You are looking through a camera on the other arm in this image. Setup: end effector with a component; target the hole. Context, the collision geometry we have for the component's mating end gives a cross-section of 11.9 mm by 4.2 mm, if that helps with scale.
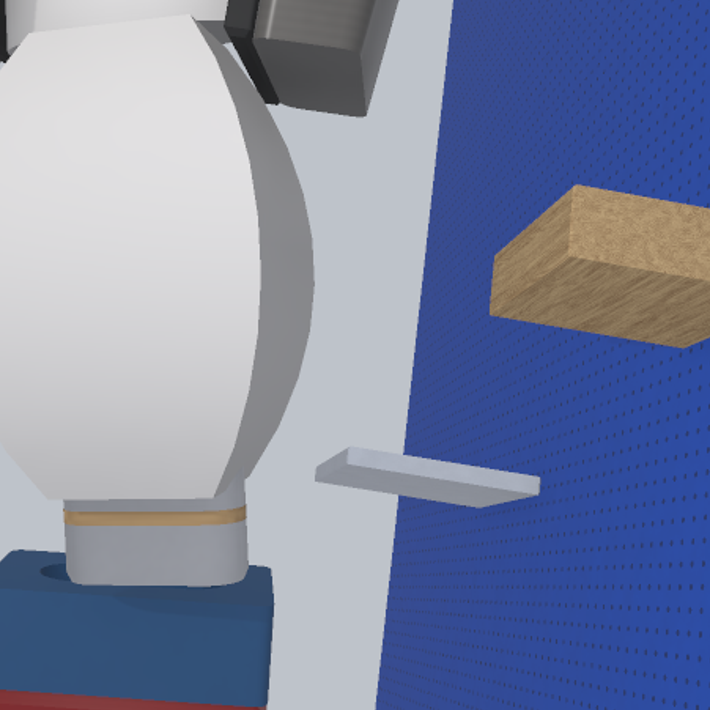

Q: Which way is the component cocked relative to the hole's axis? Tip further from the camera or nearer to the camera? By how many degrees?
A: nearer, 1 degree
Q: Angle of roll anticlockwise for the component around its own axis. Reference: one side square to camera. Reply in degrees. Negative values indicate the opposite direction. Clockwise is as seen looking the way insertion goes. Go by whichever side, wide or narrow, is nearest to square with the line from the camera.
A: -19
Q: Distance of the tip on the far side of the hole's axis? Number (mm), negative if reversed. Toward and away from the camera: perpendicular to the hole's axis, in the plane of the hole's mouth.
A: -10.1
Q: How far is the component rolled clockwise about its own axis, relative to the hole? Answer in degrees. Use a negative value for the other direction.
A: 13
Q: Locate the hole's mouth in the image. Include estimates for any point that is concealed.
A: (133, 575)
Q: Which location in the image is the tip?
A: (157, 578)
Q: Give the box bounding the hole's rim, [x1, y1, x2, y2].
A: [39, 563, 225, 589]
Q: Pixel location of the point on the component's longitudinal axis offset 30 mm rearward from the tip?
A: (135, 105)
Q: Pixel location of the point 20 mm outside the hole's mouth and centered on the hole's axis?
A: (151, 299)
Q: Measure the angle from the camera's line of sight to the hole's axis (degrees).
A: 77 degrees
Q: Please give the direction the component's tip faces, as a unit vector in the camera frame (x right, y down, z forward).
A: [0.05, 1.00, -0.01]
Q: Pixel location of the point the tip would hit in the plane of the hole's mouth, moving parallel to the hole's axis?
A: (154, 613)
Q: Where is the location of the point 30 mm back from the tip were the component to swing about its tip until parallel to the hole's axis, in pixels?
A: (188, 105)
